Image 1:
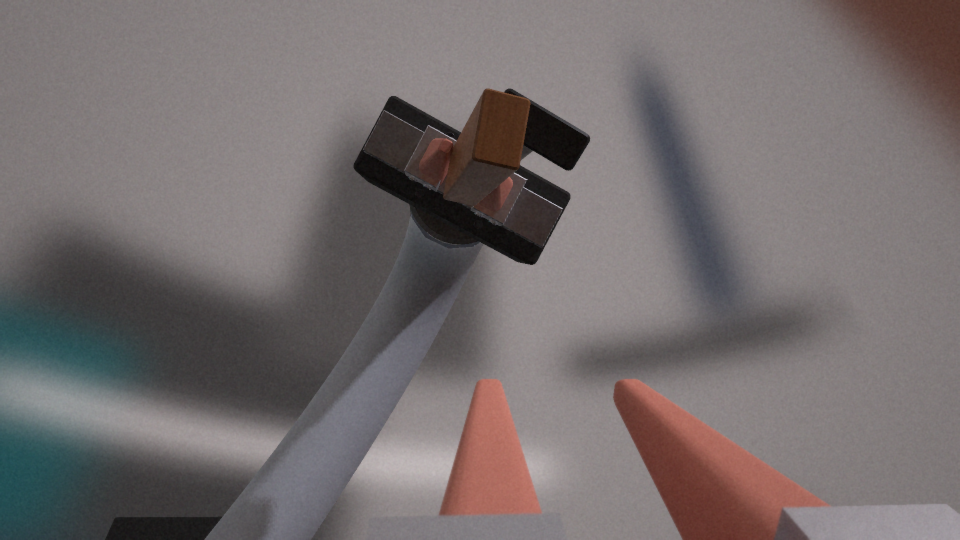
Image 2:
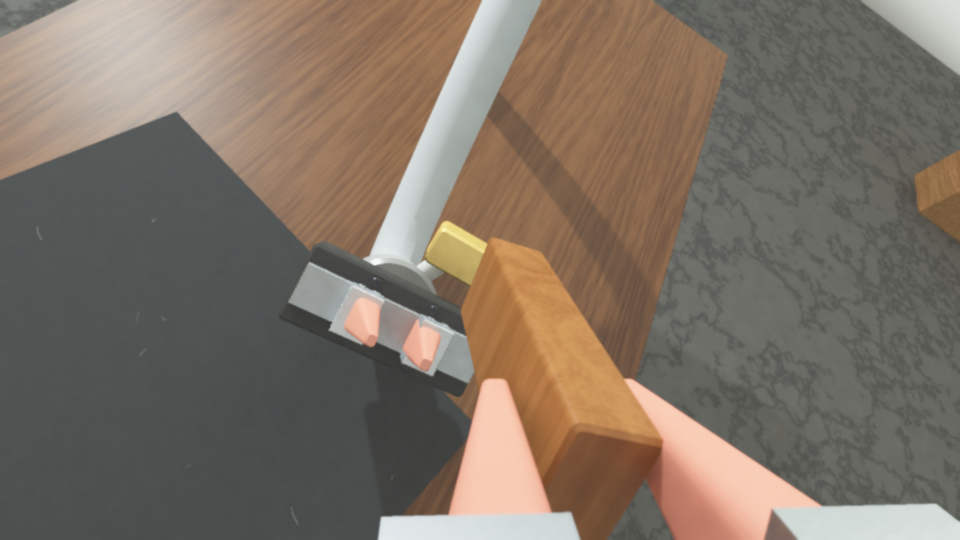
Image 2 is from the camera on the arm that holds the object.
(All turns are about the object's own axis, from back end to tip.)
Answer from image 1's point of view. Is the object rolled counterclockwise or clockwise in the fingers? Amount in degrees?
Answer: Counterclockwise, 17°
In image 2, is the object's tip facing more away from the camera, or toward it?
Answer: Away
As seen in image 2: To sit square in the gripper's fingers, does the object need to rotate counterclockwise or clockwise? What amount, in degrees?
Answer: Counterclockwise, 17°
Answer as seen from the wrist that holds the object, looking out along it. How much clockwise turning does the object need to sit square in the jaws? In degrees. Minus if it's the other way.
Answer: -17
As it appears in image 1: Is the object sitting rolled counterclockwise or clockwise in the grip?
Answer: Counterclockwise
